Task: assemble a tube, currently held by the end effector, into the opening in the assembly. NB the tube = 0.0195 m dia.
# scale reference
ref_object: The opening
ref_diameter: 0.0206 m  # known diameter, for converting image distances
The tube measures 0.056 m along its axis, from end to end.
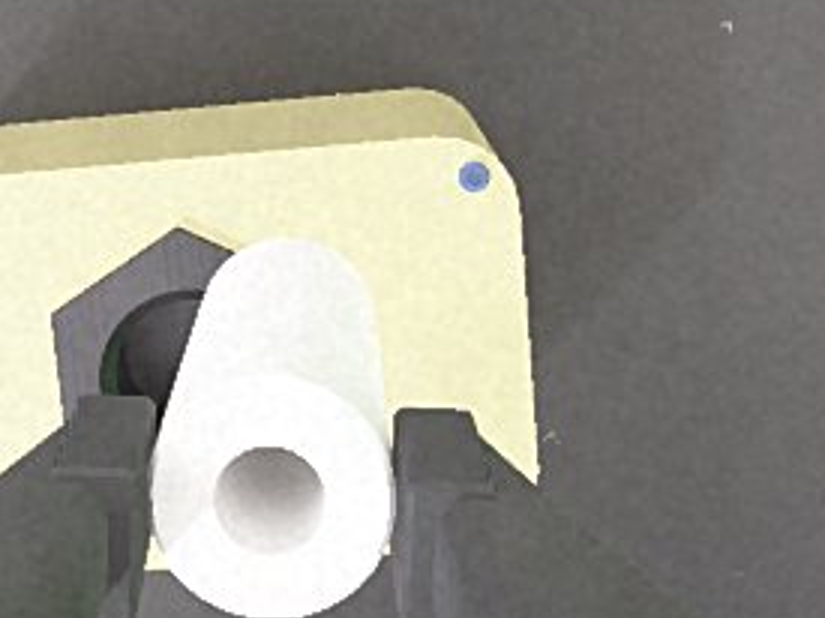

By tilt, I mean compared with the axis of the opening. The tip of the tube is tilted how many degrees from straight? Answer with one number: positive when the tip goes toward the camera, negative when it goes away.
-3°
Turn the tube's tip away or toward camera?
toward
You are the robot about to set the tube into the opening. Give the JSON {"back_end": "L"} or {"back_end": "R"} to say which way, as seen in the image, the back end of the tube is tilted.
{"back_end": "L"}
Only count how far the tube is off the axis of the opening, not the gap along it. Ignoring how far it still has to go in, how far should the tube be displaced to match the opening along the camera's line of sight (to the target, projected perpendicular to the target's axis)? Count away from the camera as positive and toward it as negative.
+17.6 mm
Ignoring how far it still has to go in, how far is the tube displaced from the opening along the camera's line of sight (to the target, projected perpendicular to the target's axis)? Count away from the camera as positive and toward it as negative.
-17.6 mm
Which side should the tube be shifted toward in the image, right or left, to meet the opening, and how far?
Left, 10.7 mm
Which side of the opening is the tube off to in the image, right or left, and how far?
Right, 10.7 mm
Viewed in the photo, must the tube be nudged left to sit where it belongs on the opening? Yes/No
Yes
